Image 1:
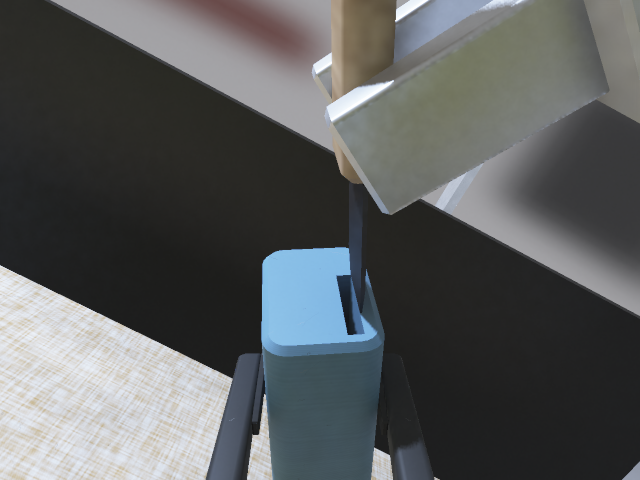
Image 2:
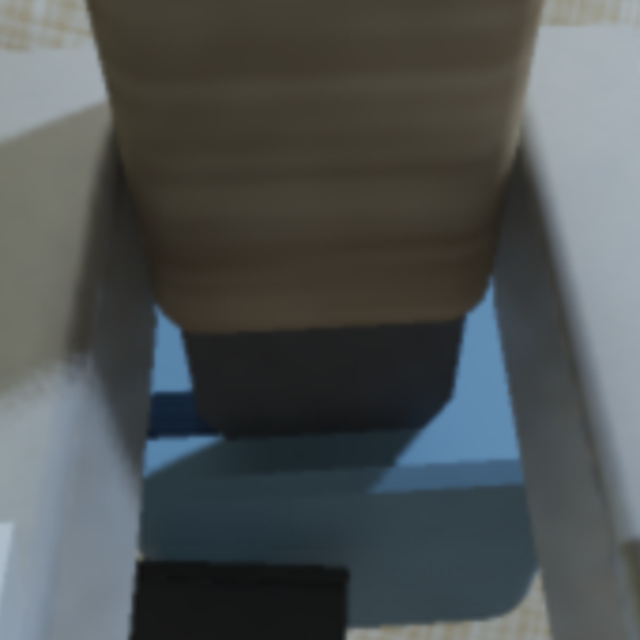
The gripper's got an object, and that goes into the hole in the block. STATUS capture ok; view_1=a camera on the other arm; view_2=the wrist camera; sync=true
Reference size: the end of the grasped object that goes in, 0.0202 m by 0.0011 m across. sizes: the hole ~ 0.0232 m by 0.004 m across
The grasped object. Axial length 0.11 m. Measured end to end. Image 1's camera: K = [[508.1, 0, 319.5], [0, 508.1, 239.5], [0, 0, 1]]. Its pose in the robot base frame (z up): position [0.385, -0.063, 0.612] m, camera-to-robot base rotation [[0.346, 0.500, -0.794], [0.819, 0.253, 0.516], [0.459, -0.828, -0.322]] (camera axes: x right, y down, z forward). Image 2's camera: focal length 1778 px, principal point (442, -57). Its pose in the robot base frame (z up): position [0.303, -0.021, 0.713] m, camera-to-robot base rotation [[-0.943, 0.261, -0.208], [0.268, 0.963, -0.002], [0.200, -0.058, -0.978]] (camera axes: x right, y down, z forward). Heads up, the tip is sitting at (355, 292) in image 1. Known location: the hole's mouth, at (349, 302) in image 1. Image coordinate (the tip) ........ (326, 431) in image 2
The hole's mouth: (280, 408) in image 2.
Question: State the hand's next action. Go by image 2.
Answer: Move the object 0.004 m to the left and 0.002 m further from the camera. Then slide it straight in.
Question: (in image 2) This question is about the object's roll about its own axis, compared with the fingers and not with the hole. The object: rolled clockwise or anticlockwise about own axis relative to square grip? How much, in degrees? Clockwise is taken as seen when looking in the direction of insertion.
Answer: 0.0°
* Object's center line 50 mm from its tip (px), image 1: (359, 96)
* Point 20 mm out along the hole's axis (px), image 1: (352, 234)
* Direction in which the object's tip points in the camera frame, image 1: [0.02, 0.85, 0.53]
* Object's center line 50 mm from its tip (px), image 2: (321, 171)
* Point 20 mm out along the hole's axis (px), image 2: (271, 328)
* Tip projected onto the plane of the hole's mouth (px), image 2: (326, 431)
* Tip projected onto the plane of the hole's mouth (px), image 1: (355, 292)
